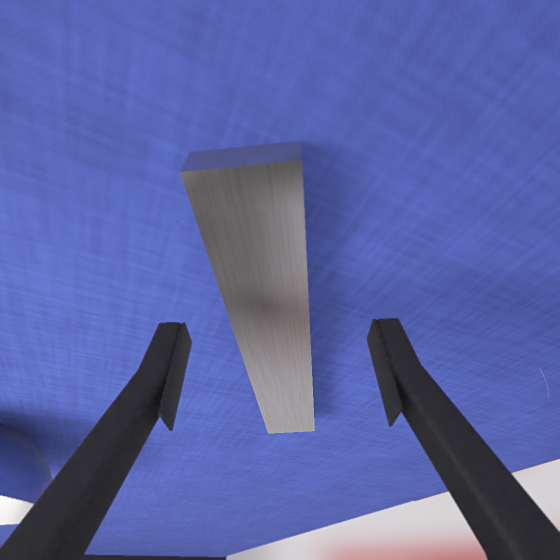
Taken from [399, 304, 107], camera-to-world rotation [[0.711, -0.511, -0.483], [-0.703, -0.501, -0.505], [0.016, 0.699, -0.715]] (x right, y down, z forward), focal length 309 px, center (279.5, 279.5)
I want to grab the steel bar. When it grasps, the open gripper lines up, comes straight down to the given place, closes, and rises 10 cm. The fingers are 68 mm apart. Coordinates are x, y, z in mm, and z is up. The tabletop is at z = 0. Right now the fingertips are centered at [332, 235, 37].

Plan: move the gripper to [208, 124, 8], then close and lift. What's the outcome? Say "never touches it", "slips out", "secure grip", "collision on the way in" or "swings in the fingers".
collision on the way in

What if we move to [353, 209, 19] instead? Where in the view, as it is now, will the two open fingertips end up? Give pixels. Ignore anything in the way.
[276, 303] and [433, 300]

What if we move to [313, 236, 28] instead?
[166, 333] and [324, 330]

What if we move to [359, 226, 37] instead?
[254, 312] and [447, 308]

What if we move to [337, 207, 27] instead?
[254, 336] and [408, 333]

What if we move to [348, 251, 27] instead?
[182, 272] and [375, 268]

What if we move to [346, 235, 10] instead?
[220, 265] and [382, 263]

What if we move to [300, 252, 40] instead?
[104, 357] and [277, 354]

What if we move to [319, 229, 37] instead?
[183, 353] and [349, 350]
